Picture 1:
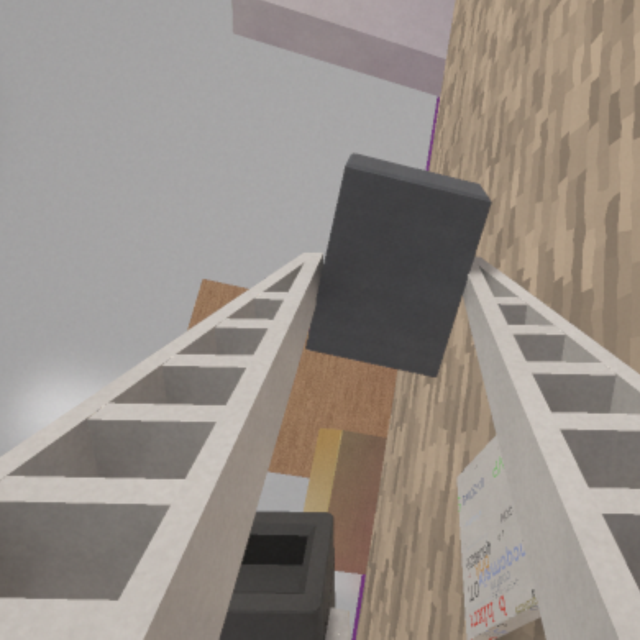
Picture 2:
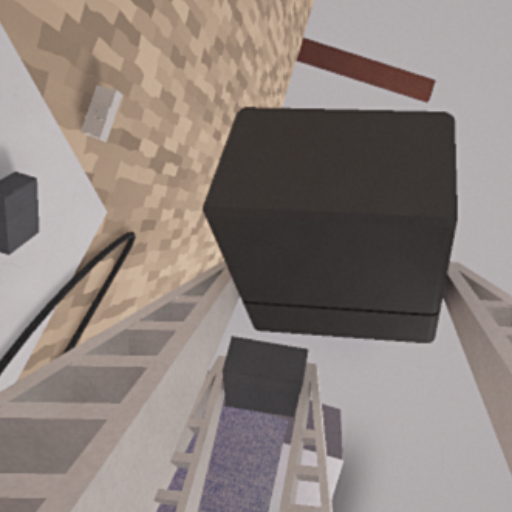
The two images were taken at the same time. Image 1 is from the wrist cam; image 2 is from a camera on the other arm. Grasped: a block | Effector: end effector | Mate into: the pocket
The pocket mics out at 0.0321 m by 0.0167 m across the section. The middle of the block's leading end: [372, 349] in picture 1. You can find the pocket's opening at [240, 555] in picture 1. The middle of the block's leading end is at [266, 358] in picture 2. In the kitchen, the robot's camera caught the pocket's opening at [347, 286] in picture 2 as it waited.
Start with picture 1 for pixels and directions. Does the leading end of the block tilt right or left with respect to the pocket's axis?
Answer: left

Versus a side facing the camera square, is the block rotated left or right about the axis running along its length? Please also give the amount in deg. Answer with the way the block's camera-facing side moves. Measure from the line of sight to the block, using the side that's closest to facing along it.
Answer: 5° right

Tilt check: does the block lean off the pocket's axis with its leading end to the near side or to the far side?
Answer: far side

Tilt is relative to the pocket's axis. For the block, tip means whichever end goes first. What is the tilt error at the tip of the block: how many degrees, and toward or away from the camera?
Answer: 3° away from the camera

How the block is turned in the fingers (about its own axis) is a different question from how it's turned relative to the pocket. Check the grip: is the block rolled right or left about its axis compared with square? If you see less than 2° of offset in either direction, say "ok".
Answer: ok

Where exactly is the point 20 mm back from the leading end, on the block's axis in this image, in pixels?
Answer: [393, 270]

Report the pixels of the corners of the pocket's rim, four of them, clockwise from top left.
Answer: [190, 527], [308, 529], [297, 586], [165, 583]

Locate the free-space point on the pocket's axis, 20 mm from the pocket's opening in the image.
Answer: [235, 493]

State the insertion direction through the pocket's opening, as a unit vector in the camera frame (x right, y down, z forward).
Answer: [-0.02, 0.95, 0.32]

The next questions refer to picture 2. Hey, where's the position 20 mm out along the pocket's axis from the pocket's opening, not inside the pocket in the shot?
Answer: [351, 322]

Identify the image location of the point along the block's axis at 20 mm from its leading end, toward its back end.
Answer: [264, 378]

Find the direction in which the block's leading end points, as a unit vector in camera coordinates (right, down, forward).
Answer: [0.16, -0.57, -0.80]

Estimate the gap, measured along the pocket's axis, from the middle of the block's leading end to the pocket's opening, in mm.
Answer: 59

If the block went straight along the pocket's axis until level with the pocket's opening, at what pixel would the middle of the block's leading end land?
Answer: [227, 268]

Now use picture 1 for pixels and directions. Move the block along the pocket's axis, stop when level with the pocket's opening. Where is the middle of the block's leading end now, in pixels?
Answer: [370, 547]

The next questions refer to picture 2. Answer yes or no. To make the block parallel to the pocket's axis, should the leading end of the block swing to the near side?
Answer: no

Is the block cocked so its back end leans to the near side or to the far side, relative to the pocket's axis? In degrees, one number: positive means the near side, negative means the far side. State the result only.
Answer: -5

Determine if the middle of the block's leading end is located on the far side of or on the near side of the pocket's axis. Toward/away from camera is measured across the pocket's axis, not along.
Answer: far side

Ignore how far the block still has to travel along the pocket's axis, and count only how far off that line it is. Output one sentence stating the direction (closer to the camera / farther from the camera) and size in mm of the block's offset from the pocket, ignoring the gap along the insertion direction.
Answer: The block is 16 mm farther from the camera.

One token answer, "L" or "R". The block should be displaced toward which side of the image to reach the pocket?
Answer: R

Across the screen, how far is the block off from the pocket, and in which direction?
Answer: 29 mm to the left
